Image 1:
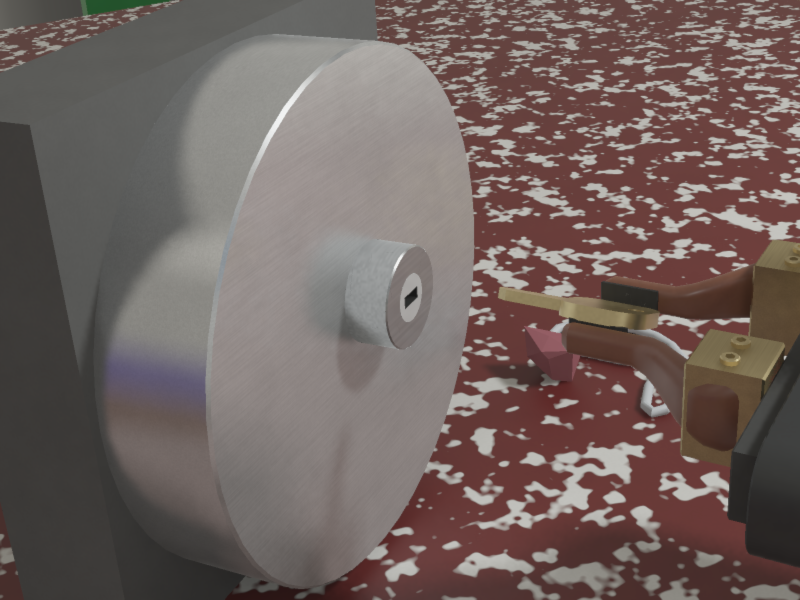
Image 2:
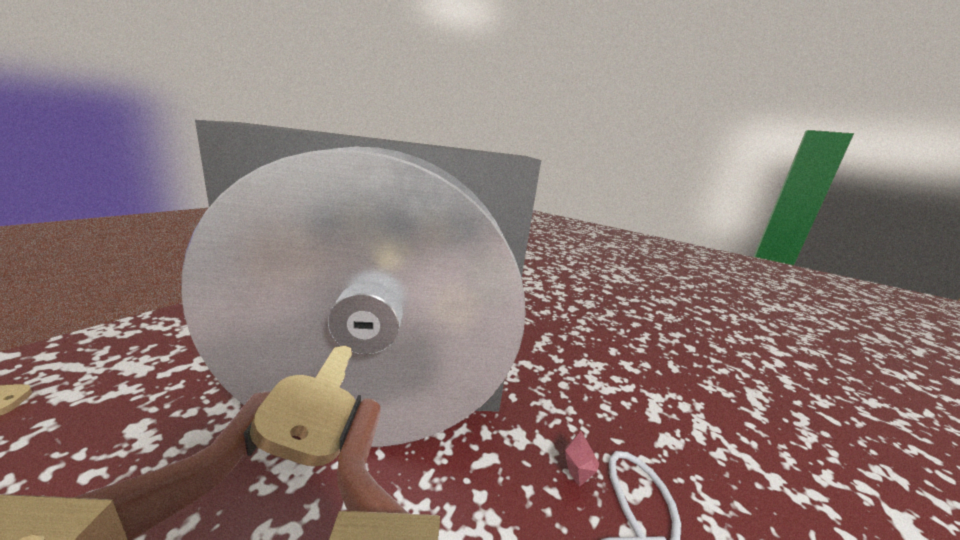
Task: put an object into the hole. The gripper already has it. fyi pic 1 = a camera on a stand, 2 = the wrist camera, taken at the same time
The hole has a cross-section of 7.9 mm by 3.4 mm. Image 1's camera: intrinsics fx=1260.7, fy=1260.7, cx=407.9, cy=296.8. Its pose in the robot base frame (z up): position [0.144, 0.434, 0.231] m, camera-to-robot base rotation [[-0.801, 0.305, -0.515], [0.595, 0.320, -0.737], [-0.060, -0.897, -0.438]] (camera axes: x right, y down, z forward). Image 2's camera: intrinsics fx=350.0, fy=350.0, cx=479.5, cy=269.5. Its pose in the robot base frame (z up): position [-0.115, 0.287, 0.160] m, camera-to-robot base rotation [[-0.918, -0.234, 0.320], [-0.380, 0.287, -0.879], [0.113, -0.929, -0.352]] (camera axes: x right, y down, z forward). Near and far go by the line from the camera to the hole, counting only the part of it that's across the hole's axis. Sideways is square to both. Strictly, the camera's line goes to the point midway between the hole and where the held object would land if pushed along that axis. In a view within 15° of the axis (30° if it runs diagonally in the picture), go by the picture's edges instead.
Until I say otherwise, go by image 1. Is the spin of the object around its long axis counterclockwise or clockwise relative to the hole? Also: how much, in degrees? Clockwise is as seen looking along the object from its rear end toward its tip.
22° clockwise
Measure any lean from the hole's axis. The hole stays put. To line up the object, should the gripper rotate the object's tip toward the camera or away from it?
Rotate the tip 3° toward the camera.
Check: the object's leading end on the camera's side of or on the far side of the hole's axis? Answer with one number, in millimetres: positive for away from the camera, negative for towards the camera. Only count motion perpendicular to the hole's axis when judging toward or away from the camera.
-2.5
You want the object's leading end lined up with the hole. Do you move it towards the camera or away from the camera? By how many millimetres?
2.5 mm away
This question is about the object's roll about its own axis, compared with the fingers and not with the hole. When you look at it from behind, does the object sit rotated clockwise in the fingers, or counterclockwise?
clockwise
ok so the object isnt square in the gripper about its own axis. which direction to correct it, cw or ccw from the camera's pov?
ccw
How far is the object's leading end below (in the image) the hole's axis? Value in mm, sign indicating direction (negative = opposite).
-5.0
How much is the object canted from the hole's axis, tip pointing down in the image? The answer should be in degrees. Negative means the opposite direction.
-2
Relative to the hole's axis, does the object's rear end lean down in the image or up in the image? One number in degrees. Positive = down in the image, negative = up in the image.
2
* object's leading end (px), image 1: [500, 292]
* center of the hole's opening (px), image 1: [410, 297]
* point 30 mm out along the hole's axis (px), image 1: [515, 314]
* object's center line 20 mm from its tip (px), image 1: [573, 306]
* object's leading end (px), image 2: [346, 350]
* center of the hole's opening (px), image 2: [363, 325]
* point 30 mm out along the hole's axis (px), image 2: [342, 371]
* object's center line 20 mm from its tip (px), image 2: [323, 391]
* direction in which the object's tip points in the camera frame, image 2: [-0.03, -0.36, 0.93]
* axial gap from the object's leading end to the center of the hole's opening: 25.9 mm
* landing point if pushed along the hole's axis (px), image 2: [363, 313]
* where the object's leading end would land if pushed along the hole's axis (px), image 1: [409, 278]
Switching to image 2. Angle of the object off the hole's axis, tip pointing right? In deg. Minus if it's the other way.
3
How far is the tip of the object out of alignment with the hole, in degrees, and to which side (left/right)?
3 degrees, right
